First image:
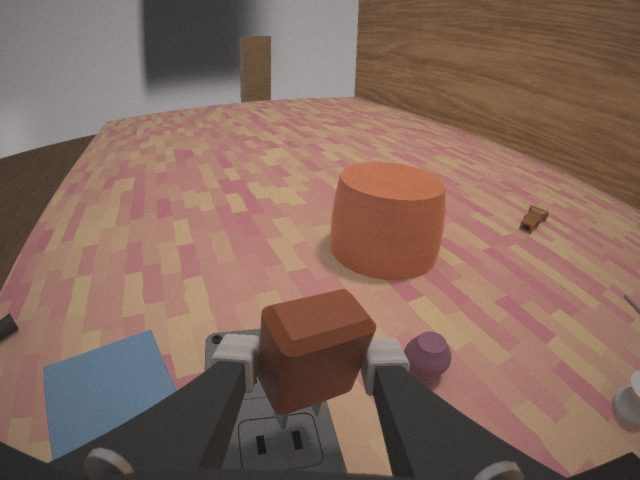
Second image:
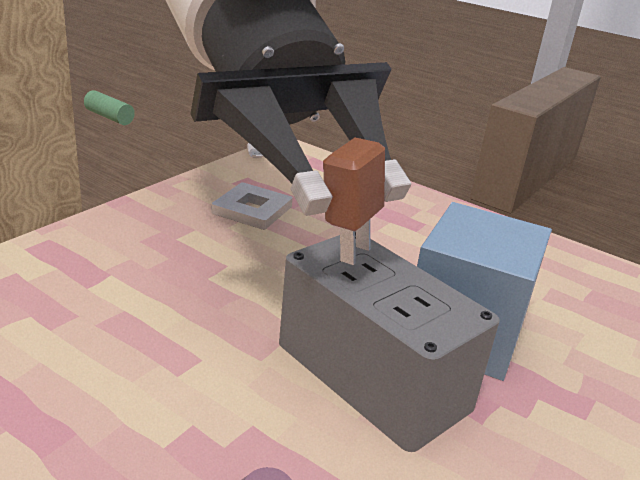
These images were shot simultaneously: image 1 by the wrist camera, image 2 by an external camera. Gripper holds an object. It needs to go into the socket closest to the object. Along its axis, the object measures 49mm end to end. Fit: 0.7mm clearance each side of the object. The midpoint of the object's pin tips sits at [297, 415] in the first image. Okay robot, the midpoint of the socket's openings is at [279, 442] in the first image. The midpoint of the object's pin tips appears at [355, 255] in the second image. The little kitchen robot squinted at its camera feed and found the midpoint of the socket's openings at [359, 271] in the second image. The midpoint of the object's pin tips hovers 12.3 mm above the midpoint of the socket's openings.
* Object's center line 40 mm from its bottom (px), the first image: [315, 338]
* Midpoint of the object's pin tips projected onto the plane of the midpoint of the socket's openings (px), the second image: [352, 280]
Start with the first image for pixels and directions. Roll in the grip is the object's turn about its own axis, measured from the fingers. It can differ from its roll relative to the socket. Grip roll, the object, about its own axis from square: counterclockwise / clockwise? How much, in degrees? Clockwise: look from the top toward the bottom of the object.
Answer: Counterclockwise, 28 degrees
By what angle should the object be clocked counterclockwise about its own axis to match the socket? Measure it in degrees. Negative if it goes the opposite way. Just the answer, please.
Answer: -15
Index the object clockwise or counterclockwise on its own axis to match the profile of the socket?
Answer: Clockwise
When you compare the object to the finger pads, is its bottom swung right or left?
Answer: Left
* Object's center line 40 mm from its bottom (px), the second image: [354, 170]
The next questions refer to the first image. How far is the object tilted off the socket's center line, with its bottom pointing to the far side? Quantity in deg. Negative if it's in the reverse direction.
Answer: 3
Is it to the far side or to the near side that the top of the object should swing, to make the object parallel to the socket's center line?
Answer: Far side
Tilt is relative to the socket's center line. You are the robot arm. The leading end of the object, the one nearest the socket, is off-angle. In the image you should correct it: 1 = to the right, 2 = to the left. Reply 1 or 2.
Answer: 1
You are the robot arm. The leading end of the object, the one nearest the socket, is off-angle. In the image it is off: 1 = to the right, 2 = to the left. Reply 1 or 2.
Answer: 2
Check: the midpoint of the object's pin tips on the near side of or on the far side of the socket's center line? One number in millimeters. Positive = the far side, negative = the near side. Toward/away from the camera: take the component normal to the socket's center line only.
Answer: 3.6
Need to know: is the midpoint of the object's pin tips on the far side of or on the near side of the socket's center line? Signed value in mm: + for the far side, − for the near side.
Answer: 3.6
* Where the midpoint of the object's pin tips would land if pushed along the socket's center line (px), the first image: [298, 432]
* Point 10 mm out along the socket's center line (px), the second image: [362, 252]
